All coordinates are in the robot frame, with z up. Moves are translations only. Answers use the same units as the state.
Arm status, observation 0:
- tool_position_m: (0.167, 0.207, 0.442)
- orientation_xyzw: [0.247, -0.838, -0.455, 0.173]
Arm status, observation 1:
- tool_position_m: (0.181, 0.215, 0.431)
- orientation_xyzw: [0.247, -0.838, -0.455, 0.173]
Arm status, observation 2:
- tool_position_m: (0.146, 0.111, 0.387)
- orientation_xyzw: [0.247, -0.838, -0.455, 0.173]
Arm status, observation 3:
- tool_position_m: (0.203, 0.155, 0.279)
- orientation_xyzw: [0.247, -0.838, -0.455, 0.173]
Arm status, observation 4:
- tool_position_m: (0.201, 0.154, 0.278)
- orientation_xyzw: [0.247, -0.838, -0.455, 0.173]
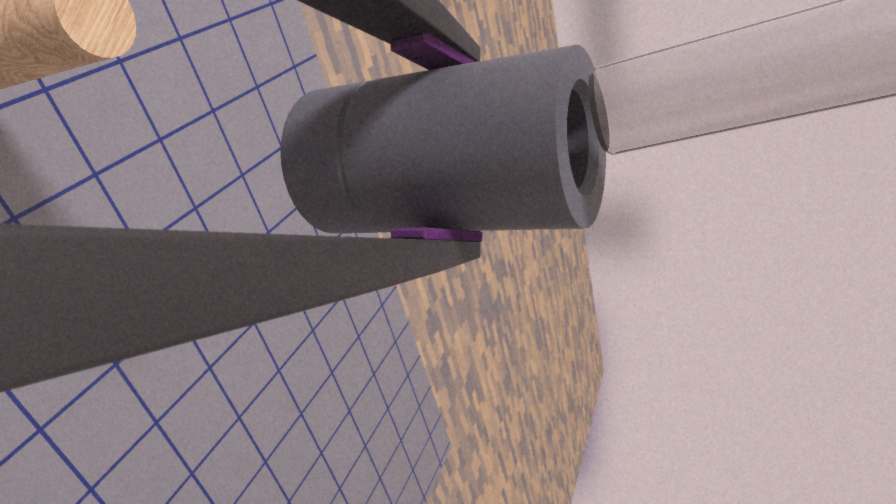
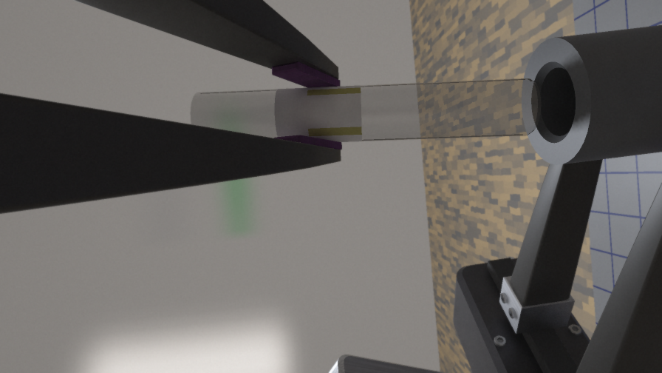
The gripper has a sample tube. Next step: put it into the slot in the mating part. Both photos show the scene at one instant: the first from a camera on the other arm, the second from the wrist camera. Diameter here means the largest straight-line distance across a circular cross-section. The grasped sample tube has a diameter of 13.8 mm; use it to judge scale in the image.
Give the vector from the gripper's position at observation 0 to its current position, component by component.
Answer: (0.034, -0.053, -0.164)
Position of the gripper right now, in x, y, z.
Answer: (0.201, 0.154, 0.278)
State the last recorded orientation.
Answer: [0.247, -0.838, -0.455, 0.173]
